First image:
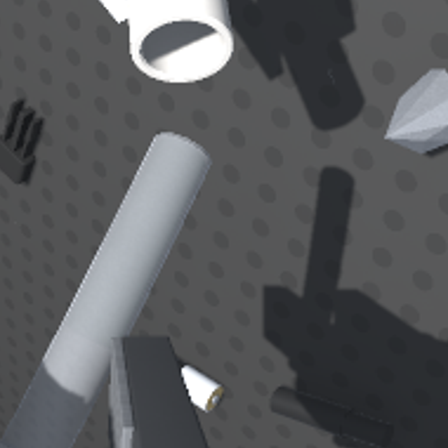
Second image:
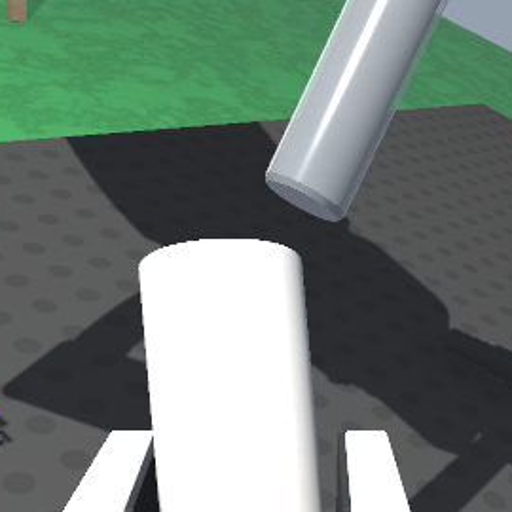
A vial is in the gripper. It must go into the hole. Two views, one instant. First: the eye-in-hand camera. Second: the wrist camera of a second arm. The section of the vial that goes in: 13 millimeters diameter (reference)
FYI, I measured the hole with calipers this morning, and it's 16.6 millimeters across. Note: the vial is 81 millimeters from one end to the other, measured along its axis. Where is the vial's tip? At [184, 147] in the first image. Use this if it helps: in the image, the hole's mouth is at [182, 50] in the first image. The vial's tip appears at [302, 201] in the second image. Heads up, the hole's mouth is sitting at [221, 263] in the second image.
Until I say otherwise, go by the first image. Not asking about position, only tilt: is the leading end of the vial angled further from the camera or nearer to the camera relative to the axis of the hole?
Nearer
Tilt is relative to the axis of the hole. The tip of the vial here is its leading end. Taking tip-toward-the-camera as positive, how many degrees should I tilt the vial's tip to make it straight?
-14 degrees
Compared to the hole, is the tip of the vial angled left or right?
Right.
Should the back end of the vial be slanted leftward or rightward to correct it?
It should be slanted rightward.
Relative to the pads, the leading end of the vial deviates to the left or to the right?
Right
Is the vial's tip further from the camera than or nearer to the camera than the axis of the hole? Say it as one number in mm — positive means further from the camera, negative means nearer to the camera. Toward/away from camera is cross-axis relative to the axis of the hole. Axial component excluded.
16.8
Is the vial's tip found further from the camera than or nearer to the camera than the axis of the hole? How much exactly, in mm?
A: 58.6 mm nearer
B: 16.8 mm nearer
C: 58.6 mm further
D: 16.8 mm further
D
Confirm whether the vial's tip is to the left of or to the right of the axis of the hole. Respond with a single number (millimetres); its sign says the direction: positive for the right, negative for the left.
-1.7
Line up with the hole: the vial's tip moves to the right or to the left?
Right
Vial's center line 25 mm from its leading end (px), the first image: [133, 252]
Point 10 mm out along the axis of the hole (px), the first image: [187, 88]
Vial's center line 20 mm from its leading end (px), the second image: [362, 75]
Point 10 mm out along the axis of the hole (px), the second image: [214, 188]
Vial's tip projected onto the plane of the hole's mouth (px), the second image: [309, 281]
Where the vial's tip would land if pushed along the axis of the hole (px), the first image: [180, 102]
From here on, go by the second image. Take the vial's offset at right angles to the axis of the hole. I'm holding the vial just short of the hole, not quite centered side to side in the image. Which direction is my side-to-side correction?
Leftward.
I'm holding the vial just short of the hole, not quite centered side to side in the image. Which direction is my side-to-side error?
Rightward.
